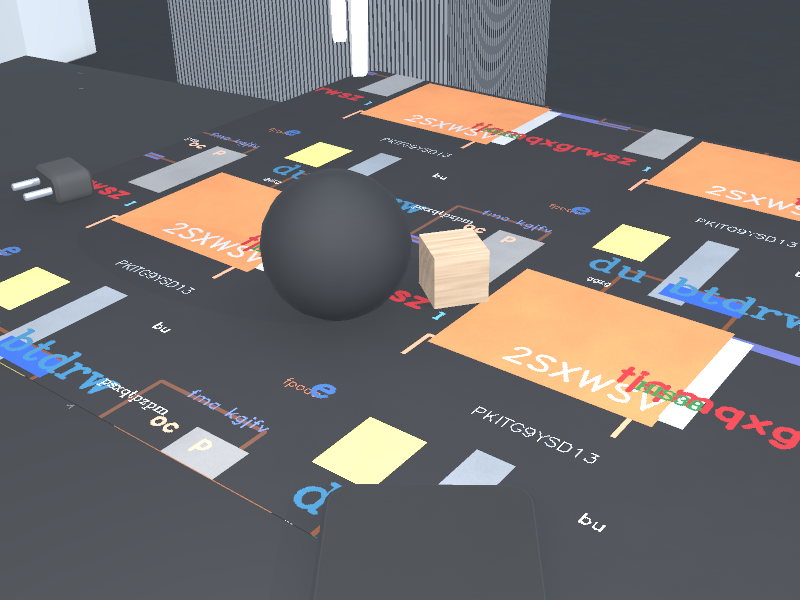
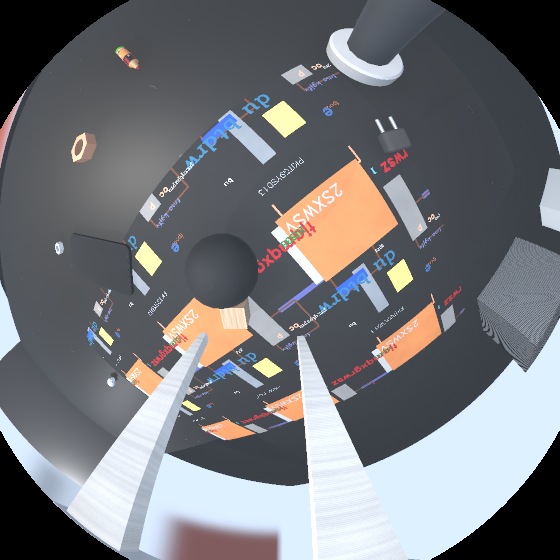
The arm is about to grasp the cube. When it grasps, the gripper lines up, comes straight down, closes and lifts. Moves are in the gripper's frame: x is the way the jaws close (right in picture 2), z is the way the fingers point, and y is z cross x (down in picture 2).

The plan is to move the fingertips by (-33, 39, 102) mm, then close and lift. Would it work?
Yes

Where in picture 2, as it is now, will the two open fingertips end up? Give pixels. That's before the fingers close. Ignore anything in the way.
(214, 307) and (260, 308)

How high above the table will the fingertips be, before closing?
7 mm

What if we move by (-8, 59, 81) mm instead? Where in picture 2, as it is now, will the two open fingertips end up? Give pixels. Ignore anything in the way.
(233, 332) and (282, 334)

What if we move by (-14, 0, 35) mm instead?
(204, 307) and (274, 308)

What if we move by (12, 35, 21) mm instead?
(238, 355) and (308, 355)

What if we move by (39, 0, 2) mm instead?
(271, 336) and (358, 334)

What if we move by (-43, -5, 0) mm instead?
(149, 324) and (223, 330)

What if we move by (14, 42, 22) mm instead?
(243, 361) and (310, 362)

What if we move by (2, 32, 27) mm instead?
(228, 346) and (295, 348)

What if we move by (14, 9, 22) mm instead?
(237, 328) and (313, 328)
